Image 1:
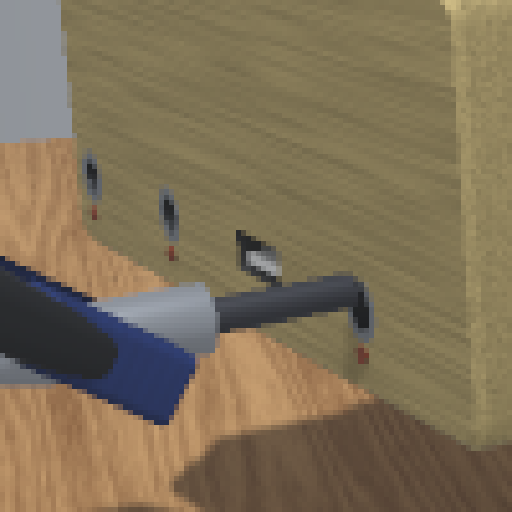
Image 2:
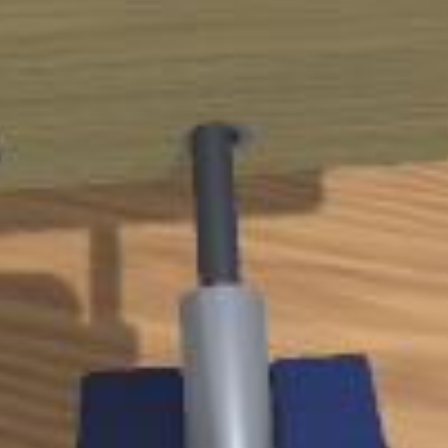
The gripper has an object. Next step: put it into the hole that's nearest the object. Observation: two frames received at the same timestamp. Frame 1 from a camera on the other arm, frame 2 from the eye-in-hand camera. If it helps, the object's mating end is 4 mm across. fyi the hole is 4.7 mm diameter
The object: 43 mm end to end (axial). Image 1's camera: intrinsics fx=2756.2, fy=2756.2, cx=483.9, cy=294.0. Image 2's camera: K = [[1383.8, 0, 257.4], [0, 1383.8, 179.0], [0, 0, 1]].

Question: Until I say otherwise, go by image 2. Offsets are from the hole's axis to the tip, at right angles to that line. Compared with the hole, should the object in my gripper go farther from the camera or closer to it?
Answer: It should go farther from the camera.
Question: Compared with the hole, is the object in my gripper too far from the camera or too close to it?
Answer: It's too close to the camera.
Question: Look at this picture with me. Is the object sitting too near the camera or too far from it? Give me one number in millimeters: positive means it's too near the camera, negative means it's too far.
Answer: +2.3 mm
